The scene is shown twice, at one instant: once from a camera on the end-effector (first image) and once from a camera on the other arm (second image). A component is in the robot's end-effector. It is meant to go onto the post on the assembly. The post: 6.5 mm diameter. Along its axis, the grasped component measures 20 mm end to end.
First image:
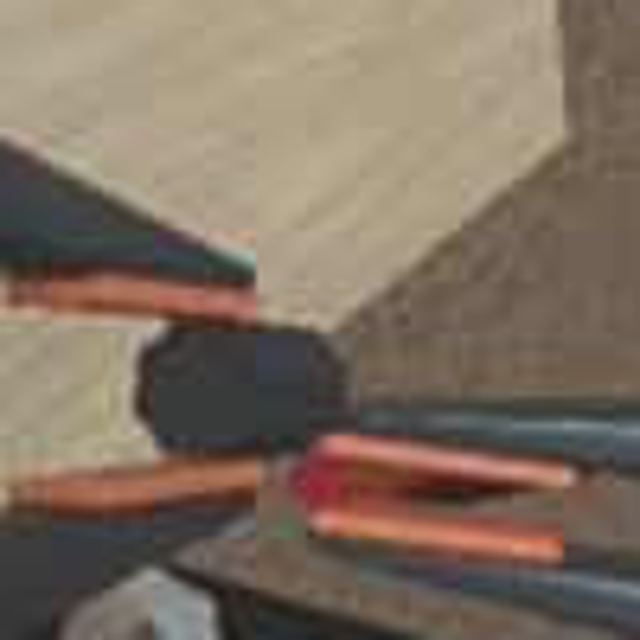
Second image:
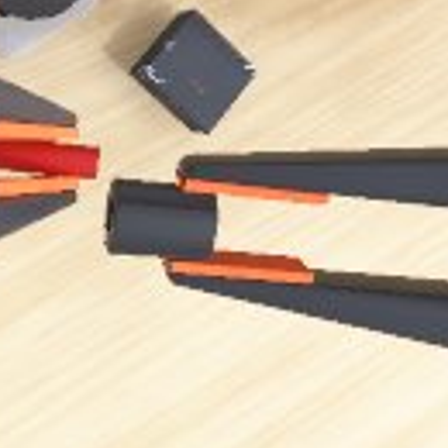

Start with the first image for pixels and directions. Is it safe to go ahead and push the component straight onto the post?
Not yet. Move the component 10.6 mm toward the bottom of the picture. Then push it straight on.
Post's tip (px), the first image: [312, 479]
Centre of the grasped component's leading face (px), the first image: [289, 388]
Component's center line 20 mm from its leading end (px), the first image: [198, 389]
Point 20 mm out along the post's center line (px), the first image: [228, 491]
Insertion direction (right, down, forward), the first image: [0.30, 0.00, 0.95]
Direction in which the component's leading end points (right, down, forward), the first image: [0.32, 0.00, 0.95]
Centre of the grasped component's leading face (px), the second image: [110, 215]
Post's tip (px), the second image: [96, 163]
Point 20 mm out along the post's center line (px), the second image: [195, 173]
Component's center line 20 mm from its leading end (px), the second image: [205, 223]
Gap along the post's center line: 4.1 mm
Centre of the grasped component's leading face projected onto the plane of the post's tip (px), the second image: [89, 213]
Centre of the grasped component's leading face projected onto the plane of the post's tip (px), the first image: [305, 388]
